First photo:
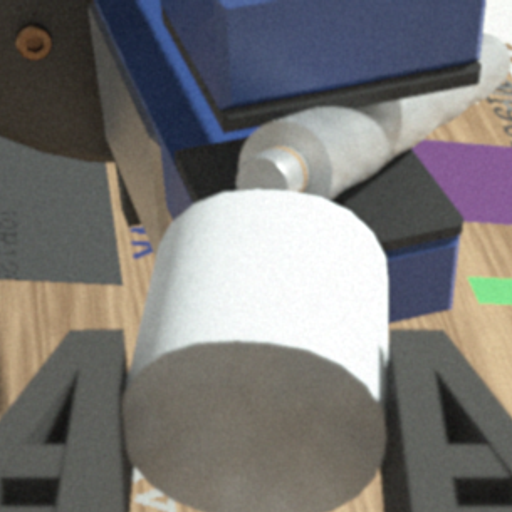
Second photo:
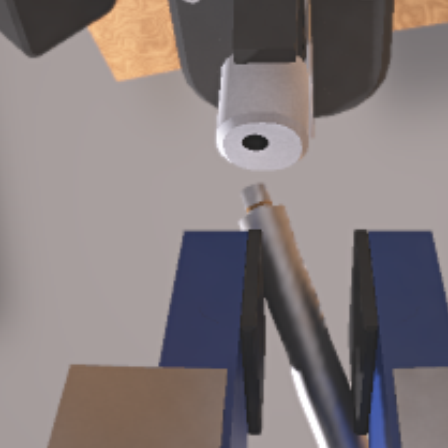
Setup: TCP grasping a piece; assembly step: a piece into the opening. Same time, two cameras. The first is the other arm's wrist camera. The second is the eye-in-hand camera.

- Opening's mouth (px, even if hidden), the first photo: (251, 261)
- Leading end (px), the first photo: (262, 185)
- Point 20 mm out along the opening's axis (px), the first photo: (272, 111)
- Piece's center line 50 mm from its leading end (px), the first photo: (437, 87)
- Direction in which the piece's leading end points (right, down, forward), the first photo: [-0.39, 0.39, -0.83]
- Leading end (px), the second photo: (252, 188)
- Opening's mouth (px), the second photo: (255, 142)
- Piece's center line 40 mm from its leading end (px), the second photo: (336, 424)
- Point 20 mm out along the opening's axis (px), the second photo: (251, 246)
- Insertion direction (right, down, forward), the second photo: [0.00, -0.83, 0.55]
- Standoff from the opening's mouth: 9 mm
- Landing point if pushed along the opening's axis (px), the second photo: (254, 142)
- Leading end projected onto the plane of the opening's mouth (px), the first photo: (251, 259)

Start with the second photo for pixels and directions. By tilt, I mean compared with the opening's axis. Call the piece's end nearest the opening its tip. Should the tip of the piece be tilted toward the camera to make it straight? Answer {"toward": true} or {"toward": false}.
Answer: {"toward": false}

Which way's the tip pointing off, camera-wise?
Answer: Toward the camera.

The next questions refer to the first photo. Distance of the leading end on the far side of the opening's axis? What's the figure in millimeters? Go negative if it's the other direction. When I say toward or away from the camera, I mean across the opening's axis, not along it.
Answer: 0

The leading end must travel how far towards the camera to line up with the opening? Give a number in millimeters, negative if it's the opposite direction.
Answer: 0

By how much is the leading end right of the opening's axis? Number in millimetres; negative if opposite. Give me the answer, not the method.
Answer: 0
